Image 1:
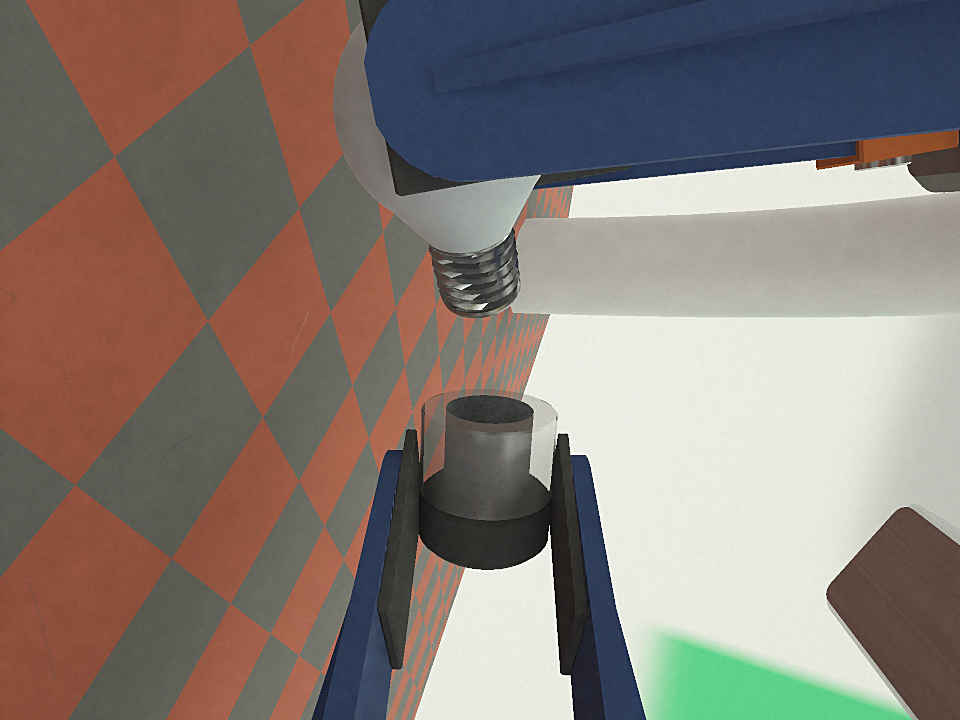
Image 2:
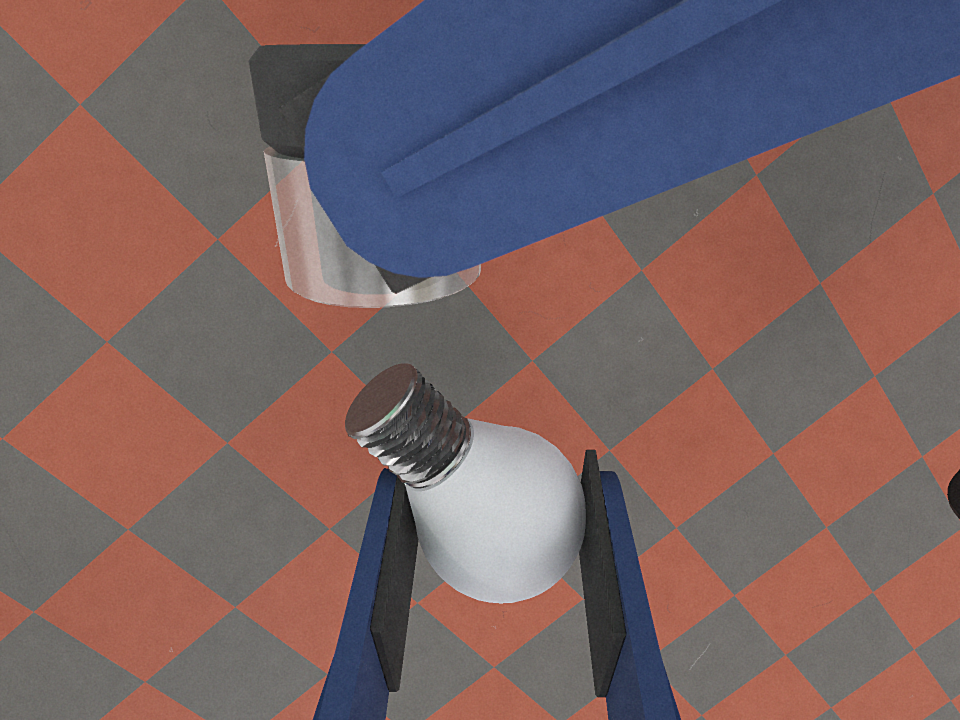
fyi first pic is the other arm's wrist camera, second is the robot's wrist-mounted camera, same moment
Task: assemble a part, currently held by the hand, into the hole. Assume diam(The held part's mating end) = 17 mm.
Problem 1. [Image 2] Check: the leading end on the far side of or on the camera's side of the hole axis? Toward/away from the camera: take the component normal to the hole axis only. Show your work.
Image 2: leading end at (378, 396), hole at (385, 272)
Image 1: leading end at (481, 291), hole at (489, 408)
Let g be the gap along the axis, d the offset away from image 2's camera, and s the offset to the right in image 2
s ≈ -3.0 mm
In image 2 it looks 21.5 mm out along the axis: 0.95 g - 0.32 d - 0.01 s = 21.5
In image 1 it looks -3.1 mm across the axis (right is positive): -0.97 d - 0.25 s = -3.1
Solving: g = 23.9 mm, d = 4.0 mm
=> far side

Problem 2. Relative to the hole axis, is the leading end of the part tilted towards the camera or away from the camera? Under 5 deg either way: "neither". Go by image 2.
neither

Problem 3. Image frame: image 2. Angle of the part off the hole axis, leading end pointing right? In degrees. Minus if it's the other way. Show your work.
Leading end at (378, 396)
50 mm back along its center line: (531, 540)
If it were straight, that would be at (397, 594)
The difference has a component of 136.4 px right
At about 4.6 px/mm, that's 136.4 / 4.6 = 29.7 mm
Its rear end leans asin(29.7 / 50) = 36° that way, so its leading end points left
=> -36
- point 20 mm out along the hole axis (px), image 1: (494, 314)
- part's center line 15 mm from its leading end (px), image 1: (470, 232)
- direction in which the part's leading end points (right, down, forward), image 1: [0.14, 0.65, 0.74]
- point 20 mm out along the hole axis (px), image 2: (394, 386)
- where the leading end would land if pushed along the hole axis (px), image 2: (365, 265)
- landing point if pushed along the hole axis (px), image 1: (476, 401)
